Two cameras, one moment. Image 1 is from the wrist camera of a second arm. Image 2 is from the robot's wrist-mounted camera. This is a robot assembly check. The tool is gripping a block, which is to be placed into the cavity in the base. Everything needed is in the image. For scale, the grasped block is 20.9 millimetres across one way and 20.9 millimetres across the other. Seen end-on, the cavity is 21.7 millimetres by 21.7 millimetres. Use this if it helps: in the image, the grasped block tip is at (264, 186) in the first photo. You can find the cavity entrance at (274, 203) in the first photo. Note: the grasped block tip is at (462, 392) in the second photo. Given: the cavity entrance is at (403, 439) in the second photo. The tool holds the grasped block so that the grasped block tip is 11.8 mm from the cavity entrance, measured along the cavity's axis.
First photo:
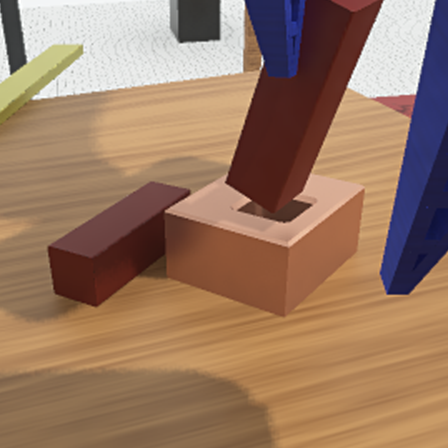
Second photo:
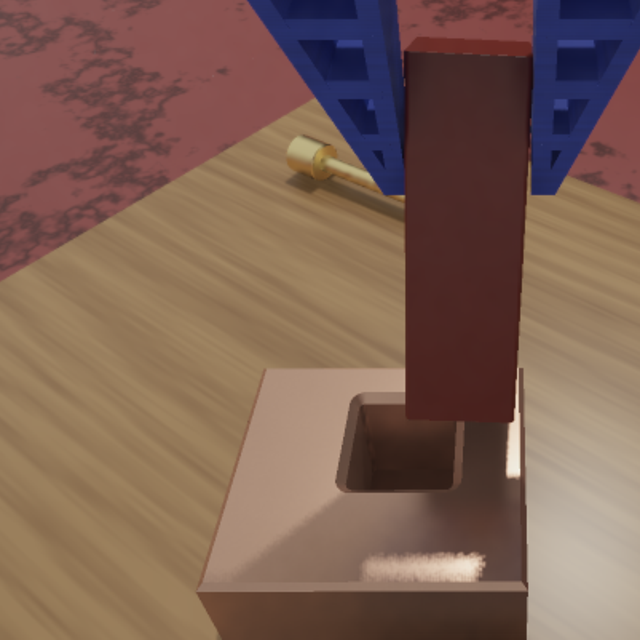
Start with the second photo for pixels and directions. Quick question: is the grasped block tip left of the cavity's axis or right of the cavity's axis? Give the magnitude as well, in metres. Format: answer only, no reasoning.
Right, 0.0131 m
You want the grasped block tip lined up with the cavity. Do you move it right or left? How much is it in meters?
Left, 0.0131 m
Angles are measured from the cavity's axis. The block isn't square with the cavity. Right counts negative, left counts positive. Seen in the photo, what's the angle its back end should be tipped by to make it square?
6°
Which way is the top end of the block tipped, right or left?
It's tipped right.
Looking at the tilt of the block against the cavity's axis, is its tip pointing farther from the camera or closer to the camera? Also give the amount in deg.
Closer, 19°
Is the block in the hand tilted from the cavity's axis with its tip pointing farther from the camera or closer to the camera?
Closer
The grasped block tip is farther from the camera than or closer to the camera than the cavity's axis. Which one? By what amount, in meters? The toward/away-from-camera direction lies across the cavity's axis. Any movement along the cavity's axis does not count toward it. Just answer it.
Farther, 0.0008 m
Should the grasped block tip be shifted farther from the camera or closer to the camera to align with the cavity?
Closer
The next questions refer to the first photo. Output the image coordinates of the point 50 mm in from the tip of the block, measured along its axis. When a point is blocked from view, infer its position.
(315, 50)
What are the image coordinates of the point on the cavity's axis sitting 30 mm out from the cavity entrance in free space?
(278, 122)
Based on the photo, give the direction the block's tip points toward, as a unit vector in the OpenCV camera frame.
[-0.21, 0.64, 0.74]
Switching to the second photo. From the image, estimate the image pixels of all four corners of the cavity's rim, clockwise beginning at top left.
(358, 398), (457, 398), (452, 484), (343, 485)
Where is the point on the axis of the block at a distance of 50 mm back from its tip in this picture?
(468, 151)
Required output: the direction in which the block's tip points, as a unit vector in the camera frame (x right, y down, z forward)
[-0.05, 0.93, 0.37]
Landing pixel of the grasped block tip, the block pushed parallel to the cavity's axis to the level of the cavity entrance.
(464, 428)
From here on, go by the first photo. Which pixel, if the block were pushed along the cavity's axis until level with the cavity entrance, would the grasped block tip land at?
(263, 218)
